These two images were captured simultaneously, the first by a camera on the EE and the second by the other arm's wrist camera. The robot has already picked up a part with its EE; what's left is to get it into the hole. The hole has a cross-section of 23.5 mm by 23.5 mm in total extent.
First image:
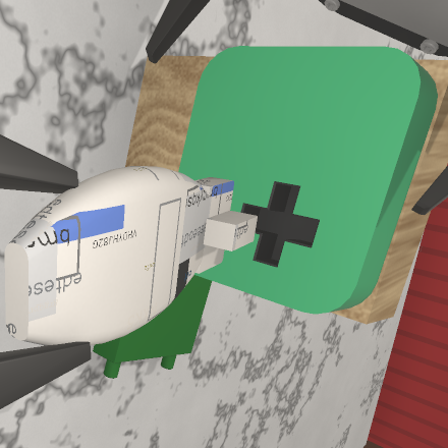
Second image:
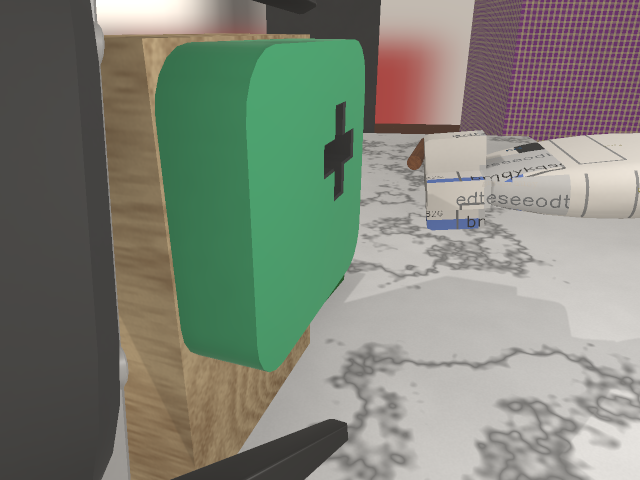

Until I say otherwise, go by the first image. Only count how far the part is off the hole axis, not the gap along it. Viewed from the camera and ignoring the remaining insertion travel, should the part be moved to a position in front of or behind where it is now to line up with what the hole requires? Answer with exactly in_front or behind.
in_front
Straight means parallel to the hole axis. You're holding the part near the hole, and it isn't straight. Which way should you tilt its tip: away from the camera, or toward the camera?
toward
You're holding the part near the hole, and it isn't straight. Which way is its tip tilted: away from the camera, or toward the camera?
away
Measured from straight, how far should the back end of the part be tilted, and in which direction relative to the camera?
5°, away from the camera
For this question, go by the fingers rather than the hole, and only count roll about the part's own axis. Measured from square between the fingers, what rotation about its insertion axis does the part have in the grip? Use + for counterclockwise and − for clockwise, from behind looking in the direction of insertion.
-20°
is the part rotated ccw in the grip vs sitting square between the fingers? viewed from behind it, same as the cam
no
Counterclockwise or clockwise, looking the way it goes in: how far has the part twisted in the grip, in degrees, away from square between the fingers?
clockwise, 20 degrees
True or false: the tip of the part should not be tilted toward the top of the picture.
True
